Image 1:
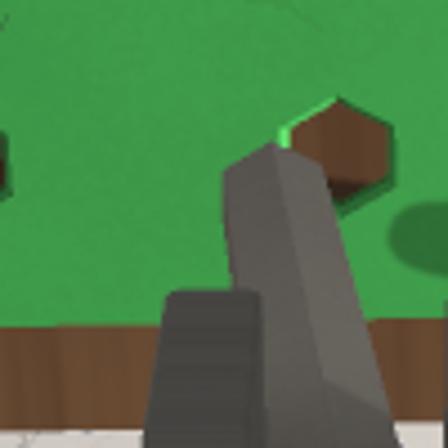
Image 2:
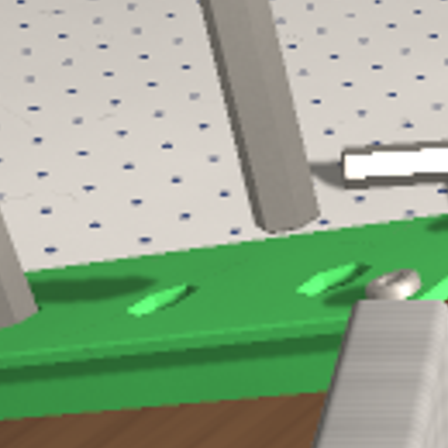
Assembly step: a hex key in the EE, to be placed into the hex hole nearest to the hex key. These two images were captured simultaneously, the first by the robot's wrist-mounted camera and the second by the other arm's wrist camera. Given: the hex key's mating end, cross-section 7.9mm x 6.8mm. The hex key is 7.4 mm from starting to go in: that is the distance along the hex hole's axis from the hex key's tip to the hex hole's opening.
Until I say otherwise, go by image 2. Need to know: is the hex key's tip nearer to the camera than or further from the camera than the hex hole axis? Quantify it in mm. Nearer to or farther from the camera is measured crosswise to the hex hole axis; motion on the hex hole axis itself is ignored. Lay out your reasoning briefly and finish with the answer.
Image 2: tip at [288, 223], hex hole at [334, 278]
Image 1: tip at [271, 192], hex hole at [337, 158]
Let g be the gap along the axis, d the offset away from image 2's camera, and s the offset to the right in image 2
s ≈ -2.9 mm
In image 2 it looks 8.0 mm out along the axis: 0.97 g + 0.25 d = 8.0
In image 1 it looks 2.4 mm out along the axis: 0.37 g - 0.66 d - 0.65 s = 2.4
Solving: g = 7.4 mm, d = 3.4 mm
=> 3.4 mm further
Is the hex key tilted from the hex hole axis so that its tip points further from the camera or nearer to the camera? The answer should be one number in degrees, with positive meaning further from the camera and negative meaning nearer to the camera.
4
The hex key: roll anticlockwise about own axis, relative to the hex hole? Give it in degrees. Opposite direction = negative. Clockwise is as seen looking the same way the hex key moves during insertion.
-1
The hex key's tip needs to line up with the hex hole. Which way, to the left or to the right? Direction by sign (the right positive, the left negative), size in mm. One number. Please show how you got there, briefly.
Tip at [288, 223], hex hole at [334, 278]
Gap along the axis ≈ 7.4 mm
Pushed straight in, it lands at [308, 280]
Its miss has a component of 25.2 px to the left
Scale that way ≈ 8.57 px/mm
Offset = 25.2 / 8.57 = 2.9 mm
=> 2.9
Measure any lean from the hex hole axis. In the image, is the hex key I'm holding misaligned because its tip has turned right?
No
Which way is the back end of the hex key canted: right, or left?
It's canted right.
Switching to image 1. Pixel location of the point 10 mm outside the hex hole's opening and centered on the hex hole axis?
[336, 213]
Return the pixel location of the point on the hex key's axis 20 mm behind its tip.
[298, 321]
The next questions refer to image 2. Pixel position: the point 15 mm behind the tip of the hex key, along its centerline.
[259, 104]
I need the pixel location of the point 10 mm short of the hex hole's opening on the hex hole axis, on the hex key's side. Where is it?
[307, 200]
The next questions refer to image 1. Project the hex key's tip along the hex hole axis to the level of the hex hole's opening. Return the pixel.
[275, 152]
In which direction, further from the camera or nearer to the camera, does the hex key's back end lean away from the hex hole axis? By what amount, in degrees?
1° nearer
